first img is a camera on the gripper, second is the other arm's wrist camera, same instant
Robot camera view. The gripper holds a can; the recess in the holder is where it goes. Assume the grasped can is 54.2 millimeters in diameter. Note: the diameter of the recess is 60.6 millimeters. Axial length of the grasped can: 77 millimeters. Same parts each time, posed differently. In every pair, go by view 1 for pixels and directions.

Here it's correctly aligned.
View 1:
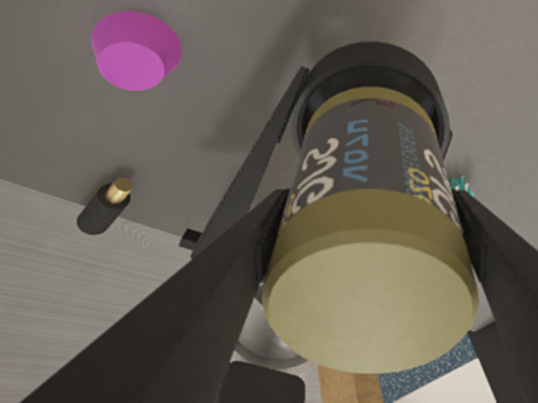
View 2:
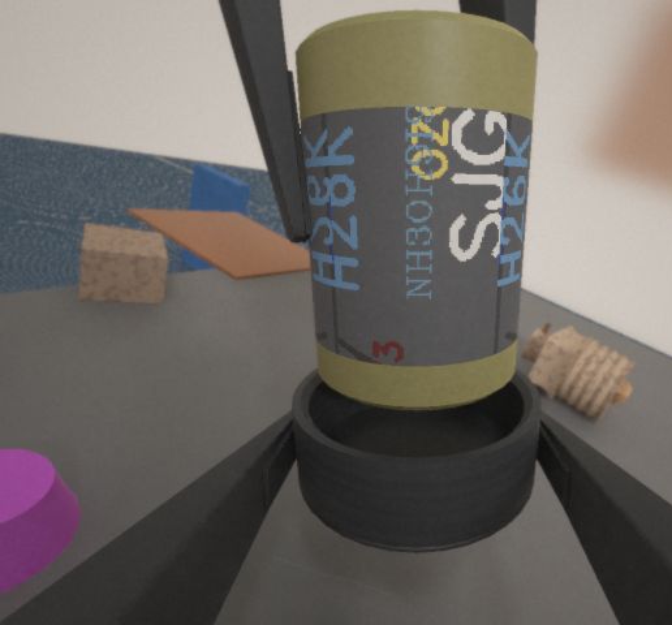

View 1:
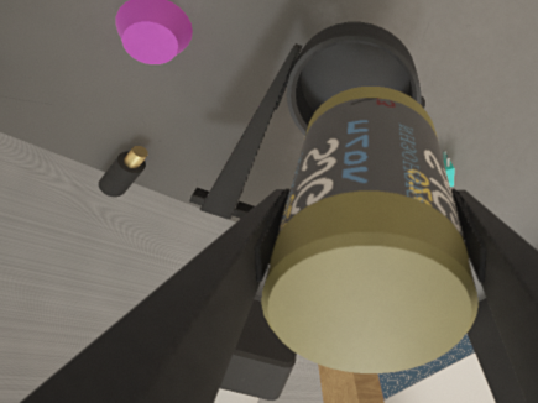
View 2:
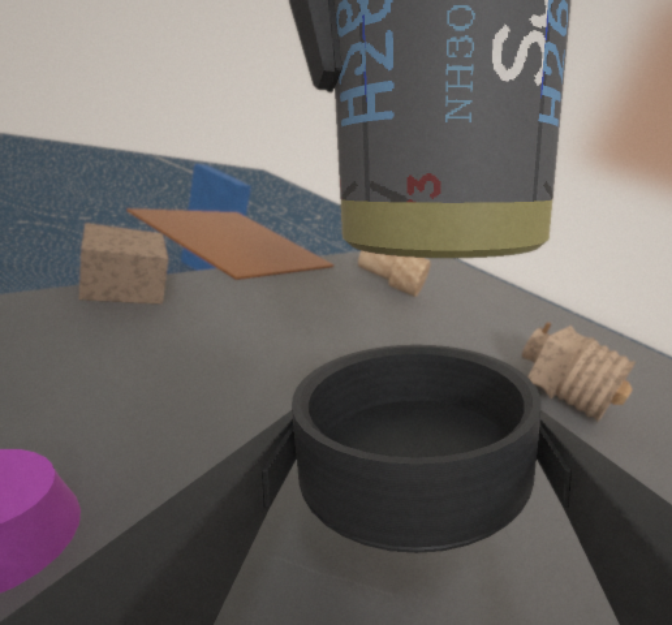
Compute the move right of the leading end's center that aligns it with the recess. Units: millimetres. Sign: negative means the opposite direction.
-8.8
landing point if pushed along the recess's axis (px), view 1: [371, 97]

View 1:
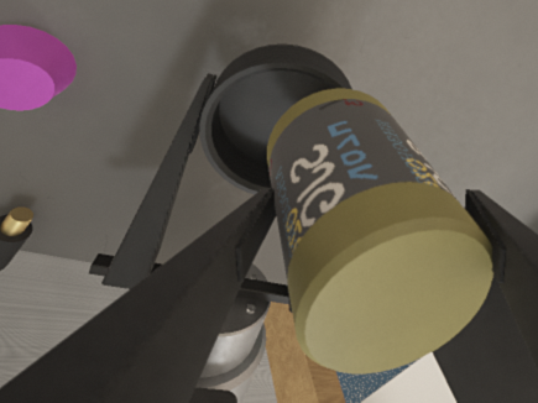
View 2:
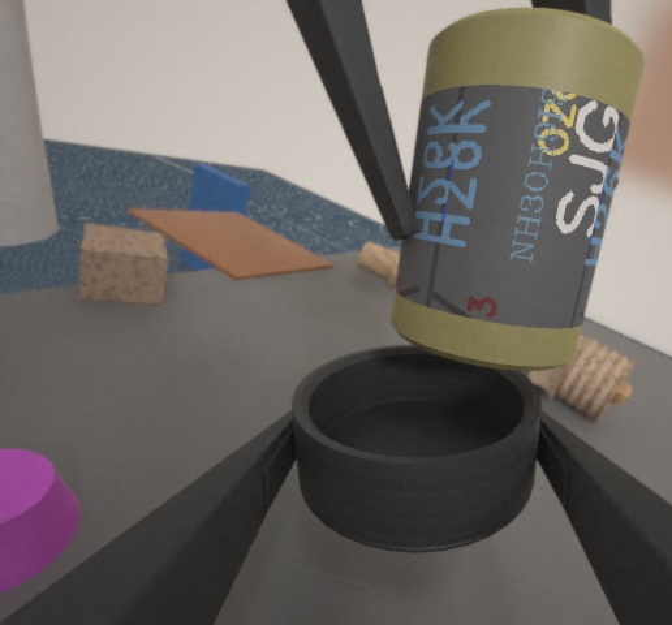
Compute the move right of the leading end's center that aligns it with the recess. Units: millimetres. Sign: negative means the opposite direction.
-20.9
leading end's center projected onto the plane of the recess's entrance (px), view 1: [331, 131]

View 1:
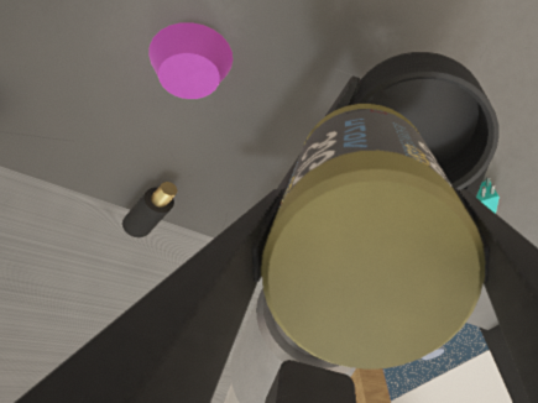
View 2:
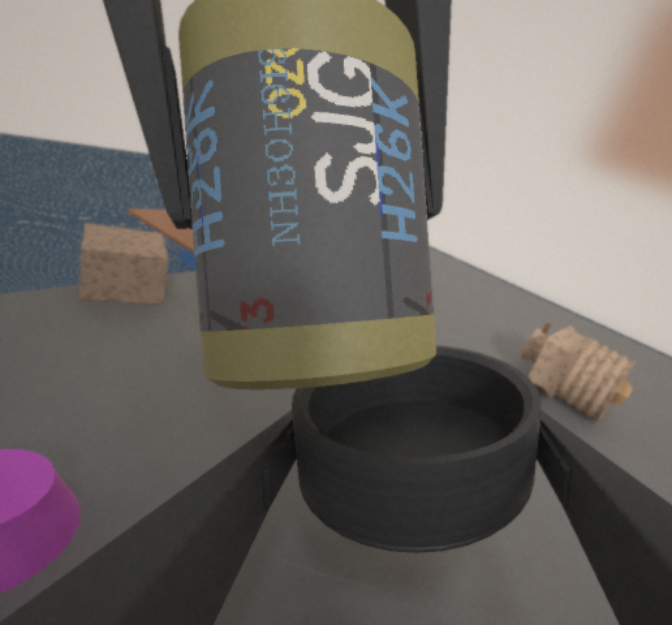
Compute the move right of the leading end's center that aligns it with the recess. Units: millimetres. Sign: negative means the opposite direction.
+26.0
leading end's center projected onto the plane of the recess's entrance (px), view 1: [364, 148]

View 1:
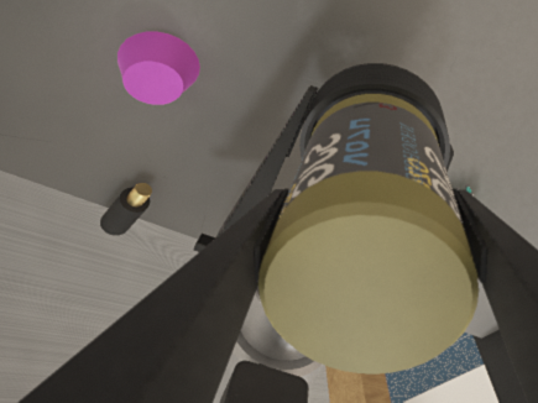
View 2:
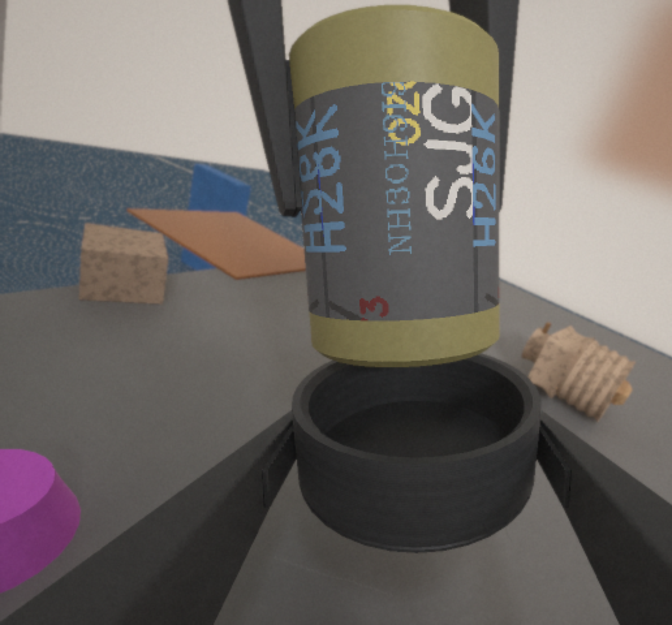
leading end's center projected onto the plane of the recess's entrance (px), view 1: [374, 137]

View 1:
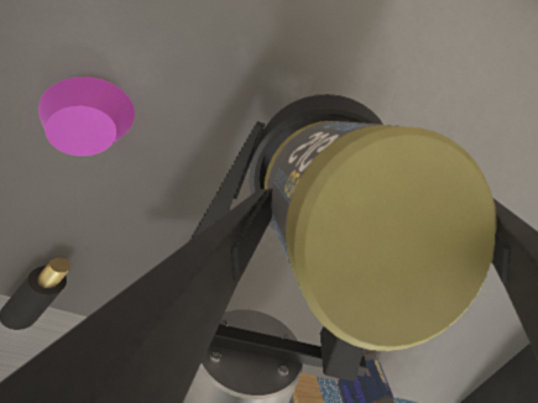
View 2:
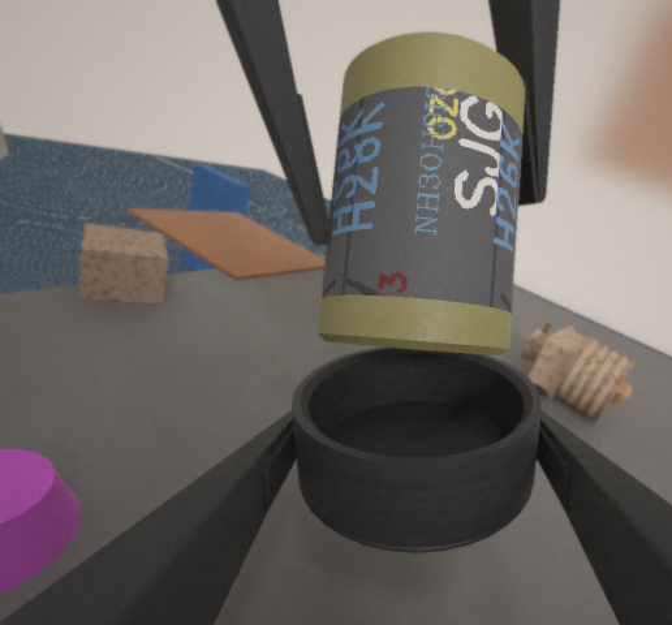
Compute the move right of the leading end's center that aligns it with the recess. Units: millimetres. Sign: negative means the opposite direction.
-0.8
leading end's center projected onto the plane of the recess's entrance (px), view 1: [328, 173]
